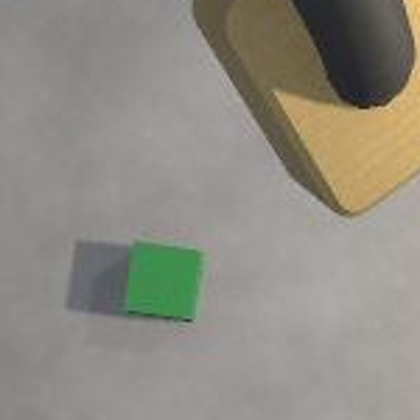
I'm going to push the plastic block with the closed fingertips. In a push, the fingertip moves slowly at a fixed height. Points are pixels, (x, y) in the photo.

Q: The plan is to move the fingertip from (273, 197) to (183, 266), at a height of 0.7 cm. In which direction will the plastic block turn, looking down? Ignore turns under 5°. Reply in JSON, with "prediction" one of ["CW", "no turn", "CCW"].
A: {"prediction": "no turn"}
